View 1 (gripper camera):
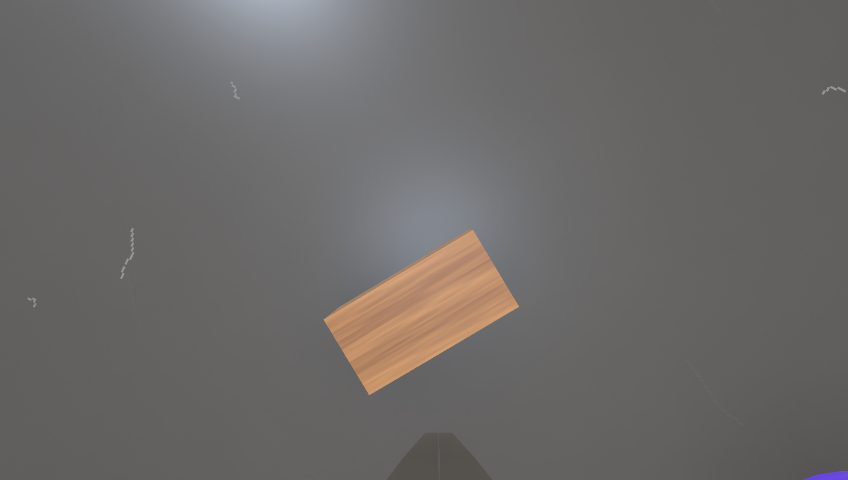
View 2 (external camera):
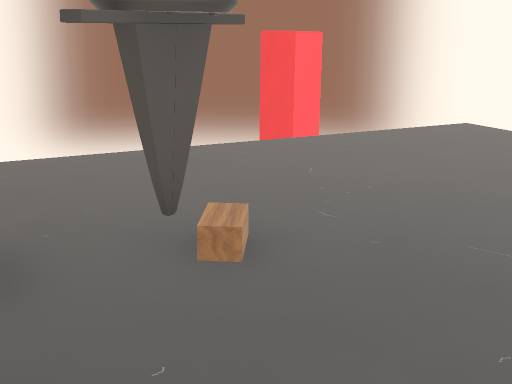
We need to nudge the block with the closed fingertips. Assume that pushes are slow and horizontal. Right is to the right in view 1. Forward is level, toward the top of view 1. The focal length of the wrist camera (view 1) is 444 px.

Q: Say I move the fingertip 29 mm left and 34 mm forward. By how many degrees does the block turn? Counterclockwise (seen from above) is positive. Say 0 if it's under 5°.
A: -44
